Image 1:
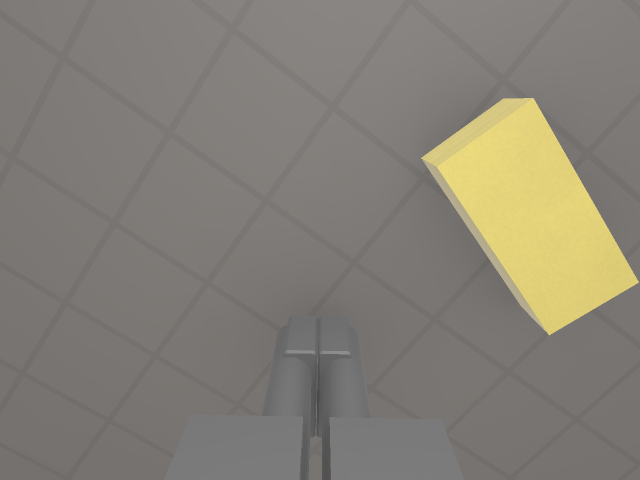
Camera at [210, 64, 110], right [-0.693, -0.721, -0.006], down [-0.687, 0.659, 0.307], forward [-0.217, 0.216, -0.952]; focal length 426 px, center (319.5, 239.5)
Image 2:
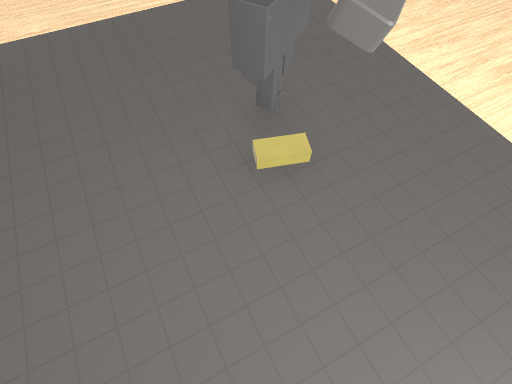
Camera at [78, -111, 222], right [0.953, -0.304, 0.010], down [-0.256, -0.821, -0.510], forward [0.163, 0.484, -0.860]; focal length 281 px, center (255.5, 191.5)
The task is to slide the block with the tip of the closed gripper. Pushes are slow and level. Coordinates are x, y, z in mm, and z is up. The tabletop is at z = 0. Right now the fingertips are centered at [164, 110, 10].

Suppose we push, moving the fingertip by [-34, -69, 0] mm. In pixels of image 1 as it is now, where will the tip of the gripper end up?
[606, 275]

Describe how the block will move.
It slides, and turns counterclockwise by about 50° (seen from above).
